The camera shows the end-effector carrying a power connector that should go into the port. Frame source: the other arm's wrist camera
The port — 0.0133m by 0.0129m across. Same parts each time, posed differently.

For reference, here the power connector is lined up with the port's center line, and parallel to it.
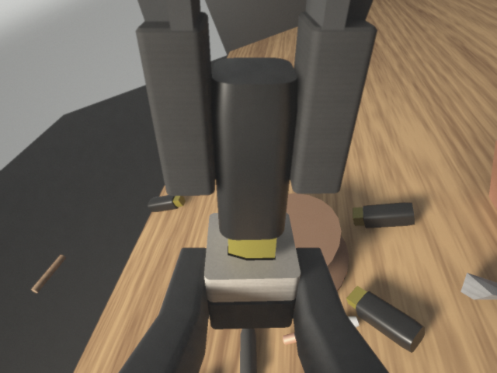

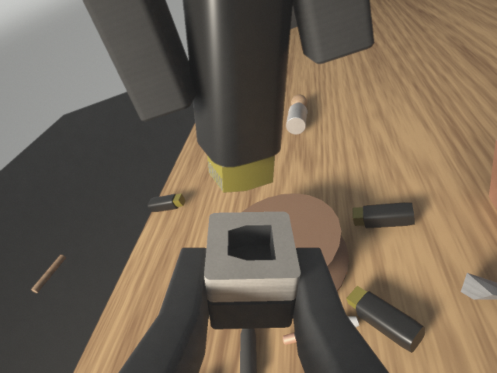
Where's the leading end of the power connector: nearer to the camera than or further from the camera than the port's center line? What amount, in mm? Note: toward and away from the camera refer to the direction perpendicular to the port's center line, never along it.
2.8 mm further
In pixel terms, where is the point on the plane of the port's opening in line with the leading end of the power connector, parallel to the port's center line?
(239, 234)

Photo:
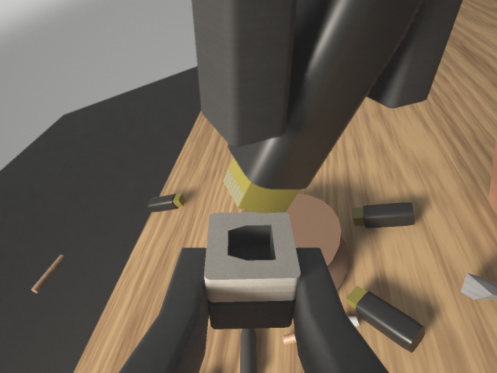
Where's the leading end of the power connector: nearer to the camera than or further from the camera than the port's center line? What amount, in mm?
3.2 mm nearer
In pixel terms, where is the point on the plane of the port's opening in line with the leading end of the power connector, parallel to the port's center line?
(251, 250)

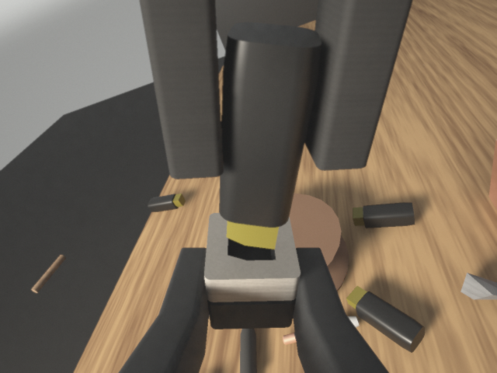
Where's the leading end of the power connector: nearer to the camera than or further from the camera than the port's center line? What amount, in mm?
2.0 mm nearer
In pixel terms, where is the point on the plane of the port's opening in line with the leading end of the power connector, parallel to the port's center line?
(251, 247)

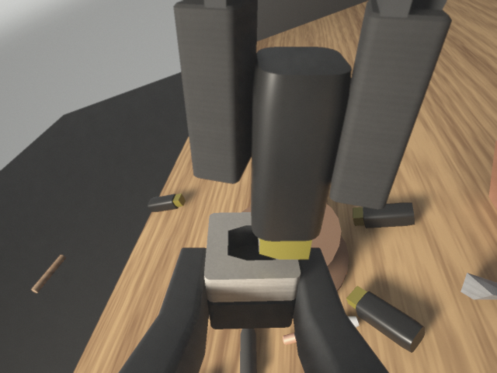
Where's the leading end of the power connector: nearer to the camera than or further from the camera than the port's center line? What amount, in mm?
2.0 mm nearer
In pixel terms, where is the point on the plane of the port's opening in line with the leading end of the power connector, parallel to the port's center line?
(280, 249)
